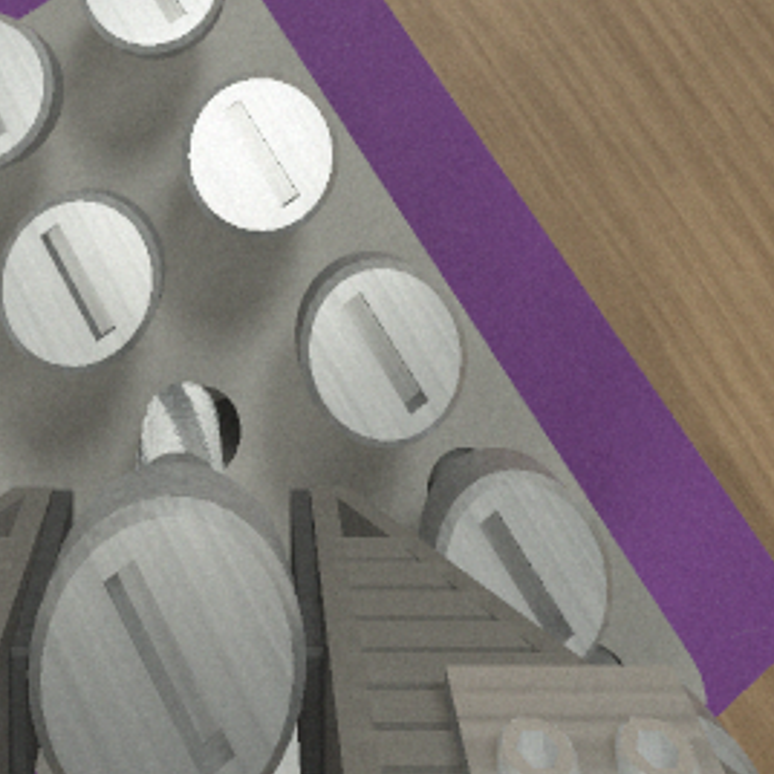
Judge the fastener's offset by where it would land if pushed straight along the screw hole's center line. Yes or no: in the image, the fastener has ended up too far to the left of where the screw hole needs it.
Yes

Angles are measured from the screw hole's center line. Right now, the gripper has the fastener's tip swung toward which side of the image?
Left

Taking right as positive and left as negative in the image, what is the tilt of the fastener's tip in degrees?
-1.7°

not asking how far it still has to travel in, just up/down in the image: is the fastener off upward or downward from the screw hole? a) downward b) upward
b

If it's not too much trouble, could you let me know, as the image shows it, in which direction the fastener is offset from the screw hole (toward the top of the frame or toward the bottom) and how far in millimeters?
Toward the top of the frame, 2 mm

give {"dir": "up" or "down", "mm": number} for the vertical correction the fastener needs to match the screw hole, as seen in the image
{"dir": "down", "mm": 2}
